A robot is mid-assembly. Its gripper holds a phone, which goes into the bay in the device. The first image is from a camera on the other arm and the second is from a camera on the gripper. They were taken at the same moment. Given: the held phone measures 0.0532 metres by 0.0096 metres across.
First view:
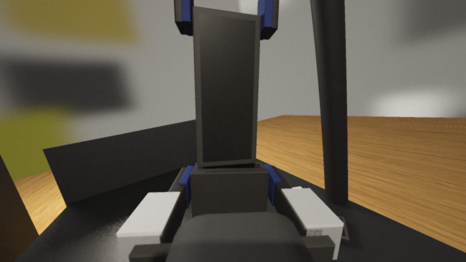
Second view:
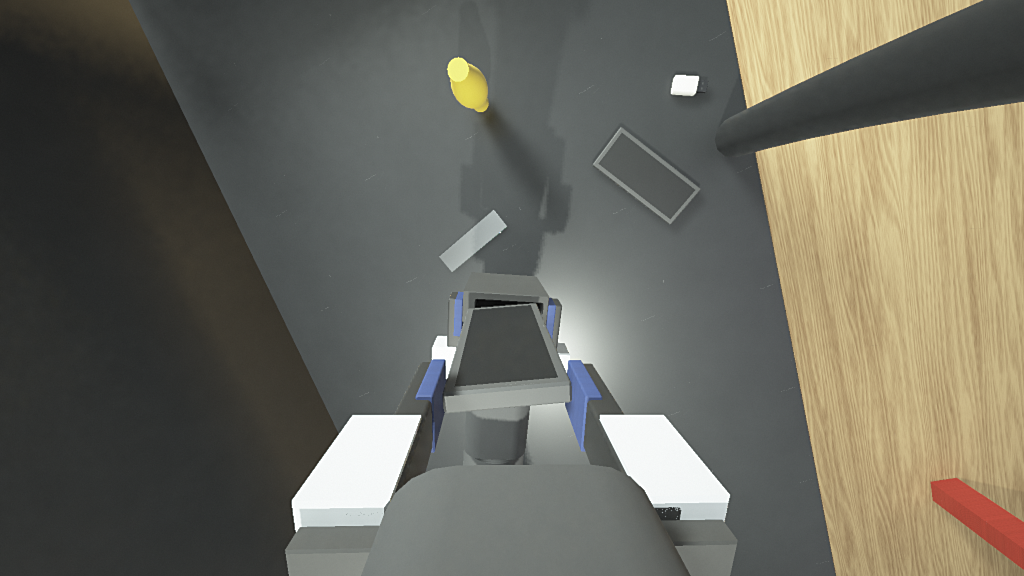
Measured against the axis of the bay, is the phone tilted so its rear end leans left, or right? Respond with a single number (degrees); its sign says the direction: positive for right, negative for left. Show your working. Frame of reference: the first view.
Leading end at [227, 164]
50 mm back along its center line: [227, 108]
If it were straight, that would be at [227, 108]
The difference has a component of 0.0 px left
At about 1.16 px/mm, that's 0.0 / 1.16 = 0.0 mm
Its rear end leans asin(0.0 / 50) = 0° that way
Answer: 0
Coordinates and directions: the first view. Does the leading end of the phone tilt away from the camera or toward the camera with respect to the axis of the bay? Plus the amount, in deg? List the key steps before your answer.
If it were straight, the phone would be seen about 68° from end-on
It's seen about 68° from end-on
Its rear end leans 68 - 68 = 0°
Answer: 0°
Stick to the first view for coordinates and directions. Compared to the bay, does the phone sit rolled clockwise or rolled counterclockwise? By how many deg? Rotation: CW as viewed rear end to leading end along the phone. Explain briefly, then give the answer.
Across its leading end, its midline runs from [198, 166] to [253, 162]
Matched to the bay, that would run from [199, 164] to [254, 163]
So it's rolled about 9° counterclockwise
Answer: counterclockwise, 9°
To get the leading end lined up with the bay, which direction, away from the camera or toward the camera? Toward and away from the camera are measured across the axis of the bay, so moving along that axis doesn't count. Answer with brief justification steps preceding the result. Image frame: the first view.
The first view: leading end at [227, 164], bay at [232, 166]
The second view: leading end at [502, 311], bay at [509, 307]
Let g be the gap along the axis, d the offset away from the first view's camera, and s the offset to the right in the first view
s ≈ -4.9 mm
In the first view it looks 1.8 mm out along the axis: 0.92 g + 0.38 d + 0.01 s = 1.8
In the second view it looks 2.7 mm out along the axis: 0.28 g - 0.93 d + 0.24 s = 2.7
Solving: g = 3.3 mm, d = -3.2 mm
Answer: away
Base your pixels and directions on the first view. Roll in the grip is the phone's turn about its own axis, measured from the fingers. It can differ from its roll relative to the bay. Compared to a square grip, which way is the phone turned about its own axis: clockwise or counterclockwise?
counterclockwise
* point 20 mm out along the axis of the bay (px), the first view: [232, 145]
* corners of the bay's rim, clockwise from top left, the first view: [204, 164], [259, 163], [261, 167], [202, 168]
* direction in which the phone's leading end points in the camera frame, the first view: [-0.01, 0.99, 0.16]
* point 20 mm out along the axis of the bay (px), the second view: [510, 314]
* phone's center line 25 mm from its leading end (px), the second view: [503, 321]
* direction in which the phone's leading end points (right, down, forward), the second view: [-0.05, -0.22, 0.97]
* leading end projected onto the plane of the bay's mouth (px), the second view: [502, 310]
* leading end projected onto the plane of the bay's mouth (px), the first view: [227, 167]
